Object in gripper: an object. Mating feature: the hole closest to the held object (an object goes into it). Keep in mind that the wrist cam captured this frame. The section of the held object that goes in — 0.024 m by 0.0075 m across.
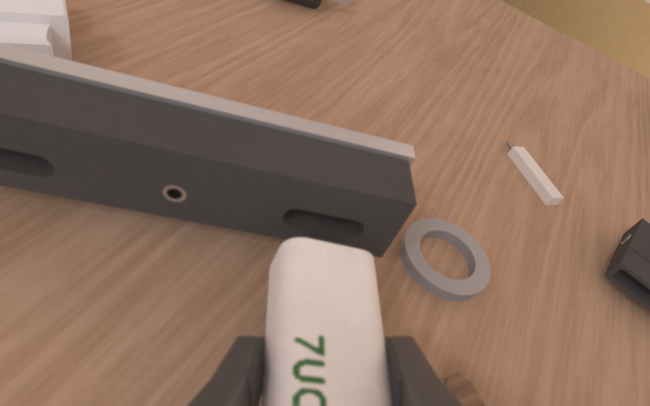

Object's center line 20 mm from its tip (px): (322, 304)

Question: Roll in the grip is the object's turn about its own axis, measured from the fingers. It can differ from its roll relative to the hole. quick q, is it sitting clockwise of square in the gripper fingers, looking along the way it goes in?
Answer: yes

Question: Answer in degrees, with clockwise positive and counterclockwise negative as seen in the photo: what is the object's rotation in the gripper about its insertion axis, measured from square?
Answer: +20.9°
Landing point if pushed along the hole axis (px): (320, 231)
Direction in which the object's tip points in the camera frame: [-0.03, -0.73, 0.68]
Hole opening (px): (323, 223)

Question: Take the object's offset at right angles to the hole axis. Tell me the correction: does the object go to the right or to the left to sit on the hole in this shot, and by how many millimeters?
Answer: To the right, 0.9 millimeters
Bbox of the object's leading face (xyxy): [303, 237, 338, 249]

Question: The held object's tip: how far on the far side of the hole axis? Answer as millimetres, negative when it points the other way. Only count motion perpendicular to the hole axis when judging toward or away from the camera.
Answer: 3.4
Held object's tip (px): (320, 243)

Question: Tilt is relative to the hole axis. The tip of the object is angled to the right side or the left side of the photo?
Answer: It is angled to the left side.

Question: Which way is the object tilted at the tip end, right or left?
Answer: Left
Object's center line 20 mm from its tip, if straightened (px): (320, 304)
